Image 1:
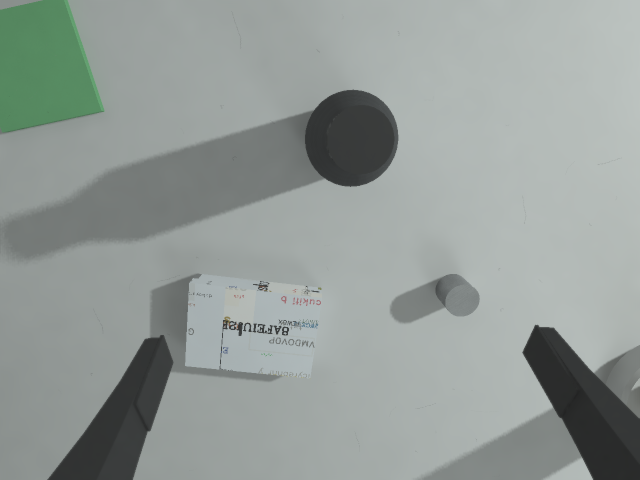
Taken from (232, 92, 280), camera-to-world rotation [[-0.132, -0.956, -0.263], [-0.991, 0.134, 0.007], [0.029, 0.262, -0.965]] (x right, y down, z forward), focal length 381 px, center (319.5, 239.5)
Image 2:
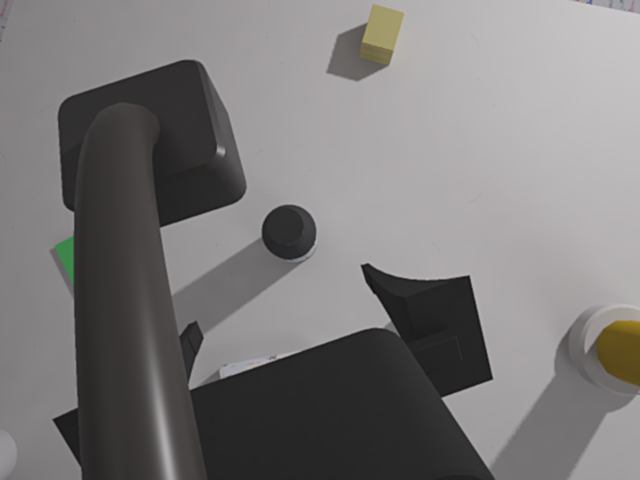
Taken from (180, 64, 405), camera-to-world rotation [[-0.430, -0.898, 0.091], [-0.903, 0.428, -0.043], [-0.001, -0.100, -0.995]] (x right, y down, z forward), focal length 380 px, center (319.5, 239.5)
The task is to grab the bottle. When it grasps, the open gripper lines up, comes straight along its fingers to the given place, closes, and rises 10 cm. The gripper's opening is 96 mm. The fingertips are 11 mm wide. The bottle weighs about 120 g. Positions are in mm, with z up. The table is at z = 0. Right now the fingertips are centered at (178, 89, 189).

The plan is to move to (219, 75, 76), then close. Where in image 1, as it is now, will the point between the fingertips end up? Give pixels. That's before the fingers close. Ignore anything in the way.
(345, 158)

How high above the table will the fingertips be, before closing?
76 mm

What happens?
It's held firmly, and lifts cleanly.
